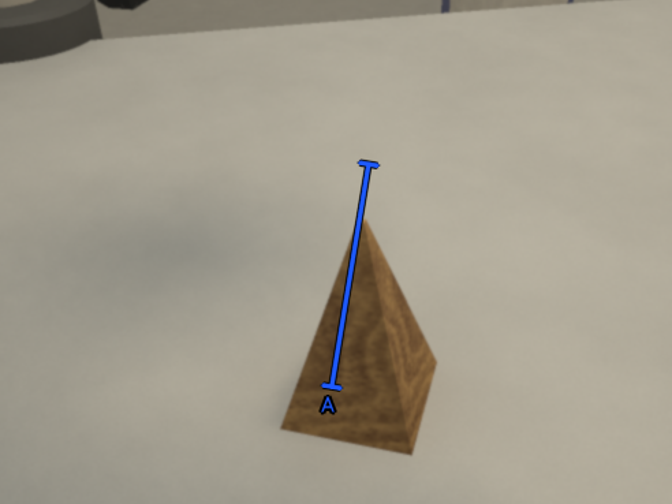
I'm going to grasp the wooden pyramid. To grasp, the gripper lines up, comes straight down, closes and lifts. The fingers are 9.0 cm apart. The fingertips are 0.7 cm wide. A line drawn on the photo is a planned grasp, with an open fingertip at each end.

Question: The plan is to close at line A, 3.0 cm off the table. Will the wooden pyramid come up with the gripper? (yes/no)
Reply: yes
